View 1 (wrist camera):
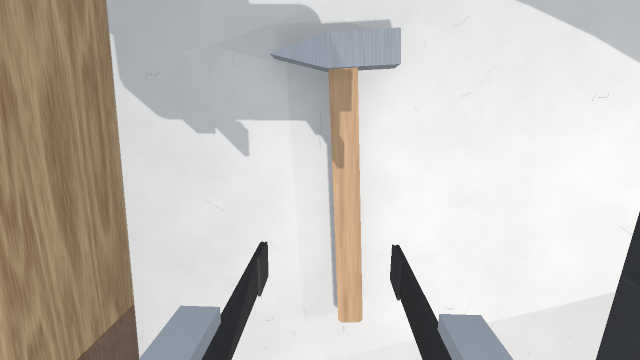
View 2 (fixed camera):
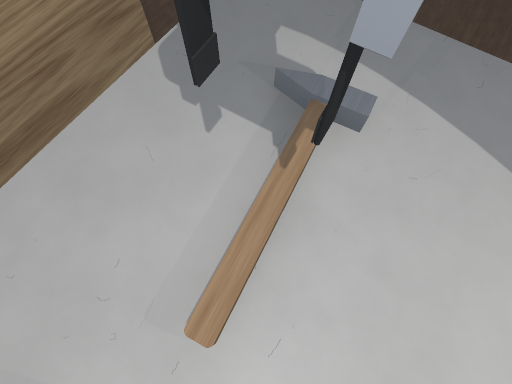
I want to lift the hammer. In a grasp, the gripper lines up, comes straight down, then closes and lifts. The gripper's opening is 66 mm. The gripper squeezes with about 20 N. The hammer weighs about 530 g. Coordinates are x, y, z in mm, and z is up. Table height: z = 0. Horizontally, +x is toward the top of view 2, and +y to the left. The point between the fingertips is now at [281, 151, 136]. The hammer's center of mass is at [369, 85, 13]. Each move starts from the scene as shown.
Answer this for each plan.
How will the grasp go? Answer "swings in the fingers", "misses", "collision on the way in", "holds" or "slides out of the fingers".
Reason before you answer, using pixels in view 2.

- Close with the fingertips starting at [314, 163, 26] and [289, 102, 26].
Open fingertips: [243, 151] and [313, 177]
Their height above the table: 26 mm
Way in: clear.
Between the pads: nothing. They close 6 mm short of it.
Answer: misses

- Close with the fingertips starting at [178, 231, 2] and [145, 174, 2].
Open fingertips: [156, 315] and [226, 363]
Their height above the table: 2 mm
Way in: clear.
The fingers overlap it by 18 mm from their tips.
Width at the pads: 23 mm
Once gripped, the pads press on it head-on.
Weight: about 530 g
Center of mass: [322, 111], 233 mm horizontally from the middle of where it's gripped
That's more twist than the pads can resist.
Answer: swings in the fingers

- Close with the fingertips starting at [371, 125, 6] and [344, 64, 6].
Open fingertips: [282, 113] and [343, 136]
Their height above the table: 6 mm
Way in: clear.
The fingers overlap it by 14 mm from their tips.
Width at the pads: 24 mm
Once gripped, the pads press on it head-on.
Weight: about 530 g
Center of mass: [322, 111], 15 mm horizontally from the middle of where it's gripped
The pads can hold that.
Answer: holds

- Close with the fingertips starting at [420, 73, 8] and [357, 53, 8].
Open fingertips: [328, 76] and [354, 124]
Their height above the table: 8 mm
Way in: a finger hits the hammer at [360, 113].
Answer: collision on the way in

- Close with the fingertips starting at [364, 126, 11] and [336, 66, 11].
Open fingertips: [281, 116] and [343, 141]
Their height above the table: 11 mm
Way in: clear.
The fingers overlap it by 9 mm from their tips.
Width at the pads: 24 mm
Once gripped, the pads press on it head-on.
Weight: about 530 g
Center of mass: [322, 111], 23 mm horizontally from the middle of where it's gripped
The pads can hold that.
Answer: holds

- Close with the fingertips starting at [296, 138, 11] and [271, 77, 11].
Open fingertips: [271, 176] and [340, 202]
Their height above the table: 11 mm
Way in: a finger hits the hammer at [275, 163].
Answer: collision on the way in
